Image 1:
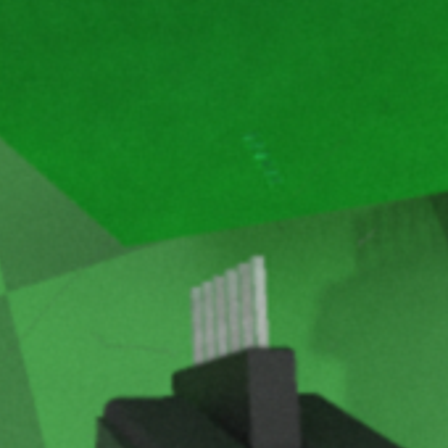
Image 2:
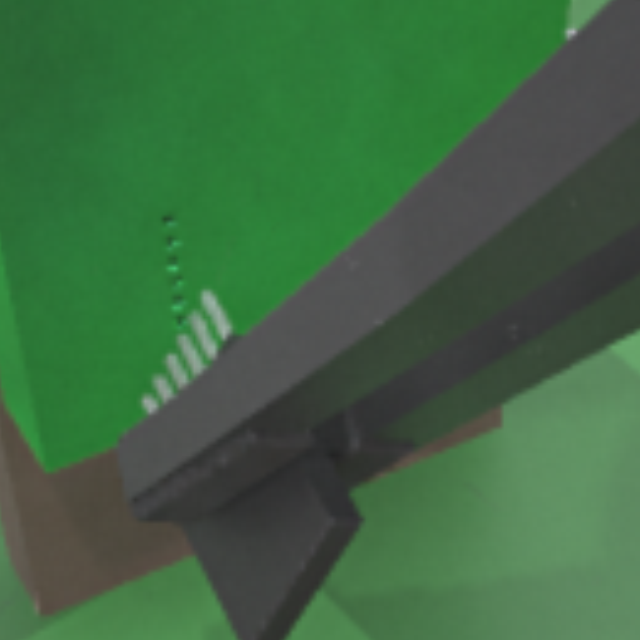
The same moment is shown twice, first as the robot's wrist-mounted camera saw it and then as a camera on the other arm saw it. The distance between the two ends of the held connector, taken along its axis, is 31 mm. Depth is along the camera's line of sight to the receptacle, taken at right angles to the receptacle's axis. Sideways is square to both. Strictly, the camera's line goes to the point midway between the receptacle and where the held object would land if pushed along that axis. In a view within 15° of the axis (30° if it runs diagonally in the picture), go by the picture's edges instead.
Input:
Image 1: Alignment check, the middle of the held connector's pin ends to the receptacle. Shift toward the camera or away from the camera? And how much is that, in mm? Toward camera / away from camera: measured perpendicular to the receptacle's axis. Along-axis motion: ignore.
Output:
toward, 1 mm
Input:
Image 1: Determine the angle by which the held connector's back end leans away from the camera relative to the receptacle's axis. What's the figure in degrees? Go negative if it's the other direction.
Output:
2
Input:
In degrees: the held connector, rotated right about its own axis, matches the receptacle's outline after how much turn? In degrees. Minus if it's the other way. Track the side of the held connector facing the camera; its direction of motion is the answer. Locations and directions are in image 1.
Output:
-31
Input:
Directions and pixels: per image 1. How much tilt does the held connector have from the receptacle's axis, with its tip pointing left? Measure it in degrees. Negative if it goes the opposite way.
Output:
-5
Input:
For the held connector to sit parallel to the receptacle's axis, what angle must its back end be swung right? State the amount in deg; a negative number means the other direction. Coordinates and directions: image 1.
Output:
5
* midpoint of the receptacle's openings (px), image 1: [263, 159]
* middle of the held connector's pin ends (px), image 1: [223, 273]
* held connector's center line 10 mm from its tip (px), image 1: [229, 393]
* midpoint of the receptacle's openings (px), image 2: [175, 272]
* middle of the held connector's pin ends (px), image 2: [176, 347]
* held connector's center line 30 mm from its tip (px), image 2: [300, 583]
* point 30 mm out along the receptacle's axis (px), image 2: [320, 477]
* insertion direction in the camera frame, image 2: [-0.46, -0.68, 0.57]
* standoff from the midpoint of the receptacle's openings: 9 mm
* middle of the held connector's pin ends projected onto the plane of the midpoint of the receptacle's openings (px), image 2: [135, 288]
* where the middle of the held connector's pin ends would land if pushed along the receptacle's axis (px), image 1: [210, 170]
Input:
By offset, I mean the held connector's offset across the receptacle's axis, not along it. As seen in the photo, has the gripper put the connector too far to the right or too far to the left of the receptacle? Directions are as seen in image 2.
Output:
It has put it too far to the left.
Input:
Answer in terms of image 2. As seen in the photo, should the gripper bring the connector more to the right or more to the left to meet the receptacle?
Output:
It should bring it more to the right.
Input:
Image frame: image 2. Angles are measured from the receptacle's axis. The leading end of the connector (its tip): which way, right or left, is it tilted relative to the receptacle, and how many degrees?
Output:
Right, 5°
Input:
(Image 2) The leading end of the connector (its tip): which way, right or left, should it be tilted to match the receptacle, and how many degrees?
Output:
Left, 5°
